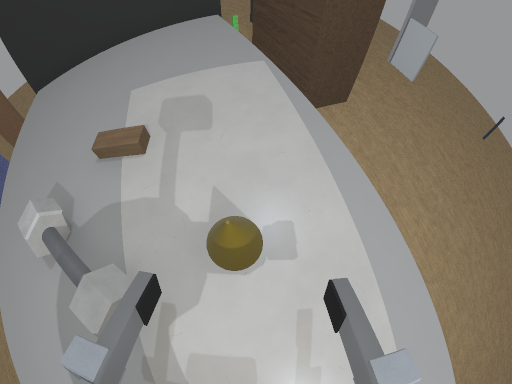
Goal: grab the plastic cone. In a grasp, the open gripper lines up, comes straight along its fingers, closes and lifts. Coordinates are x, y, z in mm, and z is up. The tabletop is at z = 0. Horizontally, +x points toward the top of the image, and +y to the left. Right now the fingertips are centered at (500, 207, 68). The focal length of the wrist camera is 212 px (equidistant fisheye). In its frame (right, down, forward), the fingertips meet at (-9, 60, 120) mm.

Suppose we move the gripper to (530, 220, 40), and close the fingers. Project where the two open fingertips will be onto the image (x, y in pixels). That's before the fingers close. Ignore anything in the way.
(162, 245) and (295, 251)

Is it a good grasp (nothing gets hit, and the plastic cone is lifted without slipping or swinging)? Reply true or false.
false

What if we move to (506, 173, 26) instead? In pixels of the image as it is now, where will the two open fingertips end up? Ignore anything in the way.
(219, 279) and (345, 277)

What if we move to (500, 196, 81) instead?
(167, 284) and (349, 286)

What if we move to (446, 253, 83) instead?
(89, 346) and (253, 382)

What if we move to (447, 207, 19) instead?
(180, 342) and (307, 346)
